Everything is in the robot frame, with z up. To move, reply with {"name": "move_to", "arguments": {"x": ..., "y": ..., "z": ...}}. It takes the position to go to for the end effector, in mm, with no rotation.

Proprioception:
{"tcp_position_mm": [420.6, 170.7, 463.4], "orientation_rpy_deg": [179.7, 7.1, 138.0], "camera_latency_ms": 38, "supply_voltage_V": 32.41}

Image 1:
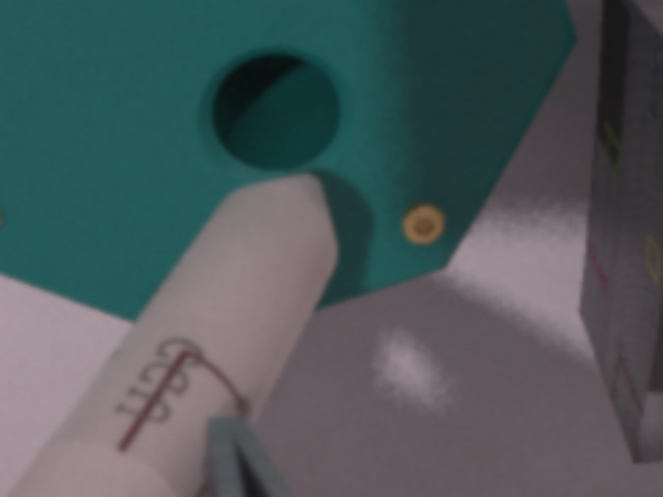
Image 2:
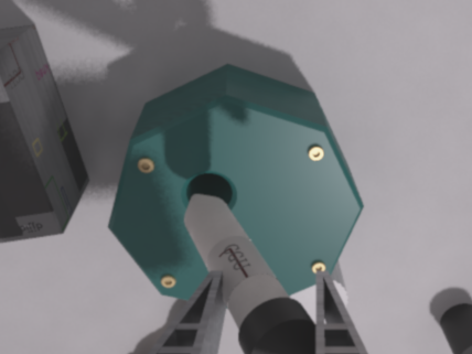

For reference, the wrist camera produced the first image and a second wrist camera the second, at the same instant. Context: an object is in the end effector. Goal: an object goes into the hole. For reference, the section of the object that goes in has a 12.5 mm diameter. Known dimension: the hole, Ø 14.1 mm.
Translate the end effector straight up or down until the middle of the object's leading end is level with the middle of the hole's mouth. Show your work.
Now at [420.6, 170.7, 463.4]
Move by [0.0, 0.0, -8.0]
x: 420.6 + 0.0 = 420.6
y: 170.7 + 0.0 = 170.7
z: 463.4 - 8.0 = 455.4
=> {"name": "move_to", "arguments": {"x": 420.6, "y": 170.7, "z": 455.4}}

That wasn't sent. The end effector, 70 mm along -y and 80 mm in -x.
{"name": "move_to", "arguments": {"x": 340.6, "y": 100.7, "z": 463.4}}
